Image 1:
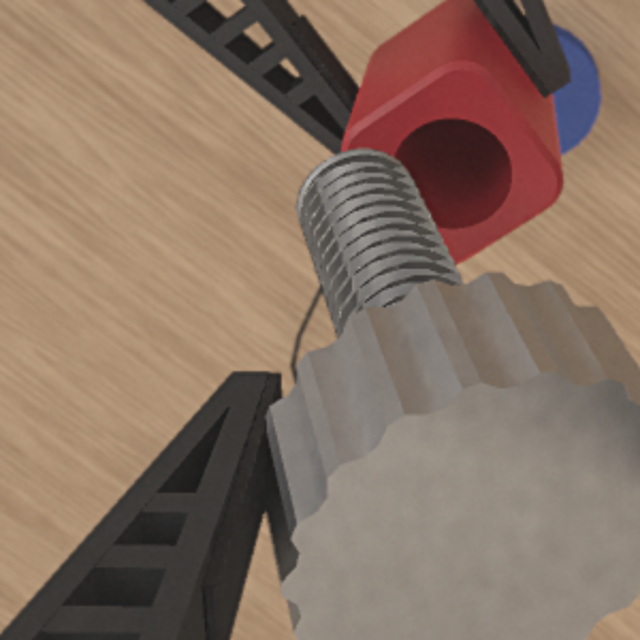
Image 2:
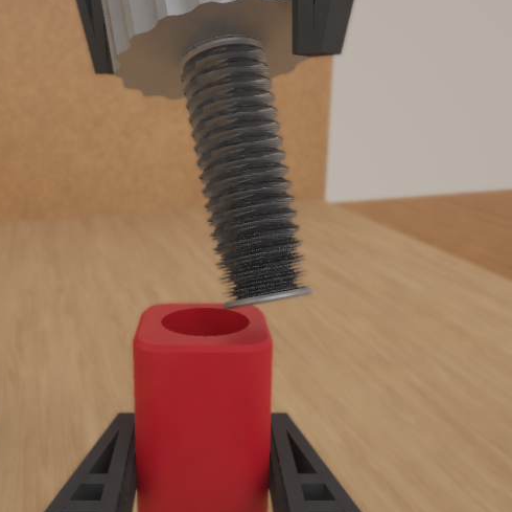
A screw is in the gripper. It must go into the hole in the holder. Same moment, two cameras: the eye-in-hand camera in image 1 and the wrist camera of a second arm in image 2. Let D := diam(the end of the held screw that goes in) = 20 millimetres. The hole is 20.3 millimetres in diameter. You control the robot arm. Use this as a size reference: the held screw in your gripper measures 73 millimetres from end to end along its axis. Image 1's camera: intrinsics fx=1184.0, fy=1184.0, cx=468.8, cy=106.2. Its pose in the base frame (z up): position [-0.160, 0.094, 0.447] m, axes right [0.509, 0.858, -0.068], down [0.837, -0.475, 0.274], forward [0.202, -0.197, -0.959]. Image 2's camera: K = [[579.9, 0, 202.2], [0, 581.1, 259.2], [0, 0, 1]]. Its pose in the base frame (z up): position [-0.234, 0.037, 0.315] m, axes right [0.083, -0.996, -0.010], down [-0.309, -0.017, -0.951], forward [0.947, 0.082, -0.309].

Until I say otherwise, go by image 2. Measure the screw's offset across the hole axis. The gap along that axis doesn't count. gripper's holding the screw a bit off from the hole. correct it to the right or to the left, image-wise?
to the left
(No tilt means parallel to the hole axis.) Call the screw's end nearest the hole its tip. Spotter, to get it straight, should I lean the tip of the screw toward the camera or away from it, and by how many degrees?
Away from the camera, 17°
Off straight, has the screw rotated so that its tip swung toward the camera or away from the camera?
Toward the camera
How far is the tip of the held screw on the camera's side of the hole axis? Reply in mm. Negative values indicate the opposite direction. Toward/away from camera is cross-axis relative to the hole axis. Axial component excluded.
7.2
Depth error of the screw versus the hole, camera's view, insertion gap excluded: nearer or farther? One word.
nearer
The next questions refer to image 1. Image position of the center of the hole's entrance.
[451, 174]
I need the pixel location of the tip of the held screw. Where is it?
[355, 198]
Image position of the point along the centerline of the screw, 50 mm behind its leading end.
[440, 405]
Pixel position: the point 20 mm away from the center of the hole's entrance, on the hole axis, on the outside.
[447, 228]
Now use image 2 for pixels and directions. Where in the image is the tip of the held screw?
[268, 302]
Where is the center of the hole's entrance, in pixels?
[205, 320]
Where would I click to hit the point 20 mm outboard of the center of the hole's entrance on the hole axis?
[205, 234]
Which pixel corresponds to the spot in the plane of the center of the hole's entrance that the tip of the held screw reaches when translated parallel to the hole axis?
[267, 332]
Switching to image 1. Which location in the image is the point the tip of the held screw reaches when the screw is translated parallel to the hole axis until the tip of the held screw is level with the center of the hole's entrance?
[359, 180]
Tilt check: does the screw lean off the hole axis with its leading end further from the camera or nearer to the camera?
nearer
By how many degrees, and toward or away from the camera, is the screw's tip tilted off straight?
5 degrees, toward the camera.
